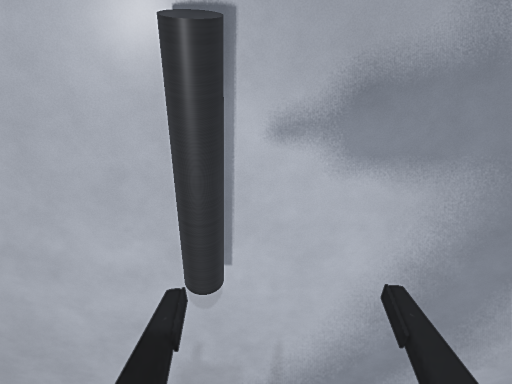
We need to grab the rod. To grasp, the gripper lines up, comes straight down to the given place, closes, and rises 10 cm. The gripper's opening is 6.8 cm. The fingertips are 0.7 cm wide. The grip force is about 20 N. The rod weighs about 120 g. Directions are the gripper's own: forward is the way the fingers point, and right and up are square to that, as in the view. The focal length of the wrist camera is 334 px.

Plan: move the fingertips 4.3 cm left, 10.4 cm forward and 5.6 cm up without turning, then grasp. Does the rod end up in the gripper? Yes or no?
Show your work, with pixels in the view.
Open fingertips: (119, 54) and (254, 52)
Their height above the table: 1.1 cm
Way in: clear.
The fingers overlap it by 1.9 cm from their tips.
Width at the pads: 3.0 cm
Once gripped, the pads press on it head-on.
Weight: about 120 g
Center of mass: (199, 179), 7.3 cm horizontally from the middle of where it's gripped
The pads can hold that.
Answer: Yes

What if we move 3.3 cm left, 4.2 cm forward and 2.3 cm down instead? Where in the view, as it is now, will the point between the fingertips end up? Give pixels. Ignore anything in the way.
(208, 252)

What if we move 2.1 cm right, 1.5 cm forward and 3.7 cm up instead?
(351, 179)
